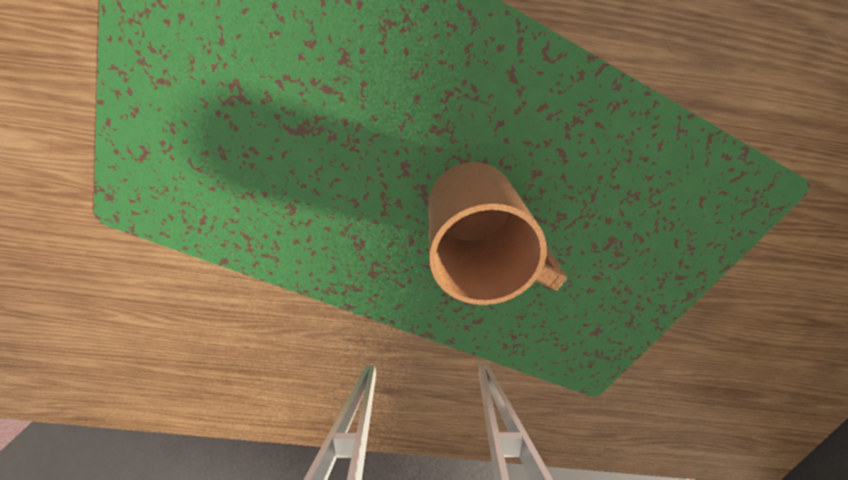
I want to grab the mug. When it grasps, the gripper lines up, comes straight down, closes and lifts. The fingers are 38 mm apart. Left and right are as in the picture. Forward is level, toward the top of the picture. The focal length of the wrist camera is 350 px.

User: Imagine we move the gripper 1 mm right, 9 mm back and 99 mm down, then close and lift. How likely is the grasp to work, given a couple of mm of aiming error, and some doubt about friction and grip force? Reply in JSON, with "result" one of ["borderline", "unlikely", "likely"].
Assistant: {"result": "borderline"}

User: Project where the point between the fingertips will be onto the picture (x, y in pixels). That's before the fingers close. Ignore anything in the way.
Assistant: (428, 254)

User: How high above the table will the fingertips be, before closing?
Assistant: 87 mm

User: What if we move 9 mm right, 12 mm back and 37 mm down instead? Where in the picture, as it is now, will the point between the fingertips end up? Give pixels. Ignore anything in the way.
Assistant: (444, 326)

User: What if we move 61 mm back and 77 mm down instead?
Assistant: (426, 342)

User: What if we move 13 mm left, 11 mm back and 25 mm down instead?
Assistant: (396, 343)

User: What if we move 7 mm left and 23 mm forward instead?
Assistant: (406, 321)

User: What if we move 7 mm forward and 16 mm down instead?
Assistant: (427, 325)

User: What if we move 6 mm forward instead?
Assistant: (428, 357)

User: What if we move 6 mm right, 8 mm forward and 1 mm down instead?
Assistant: (445, 351)
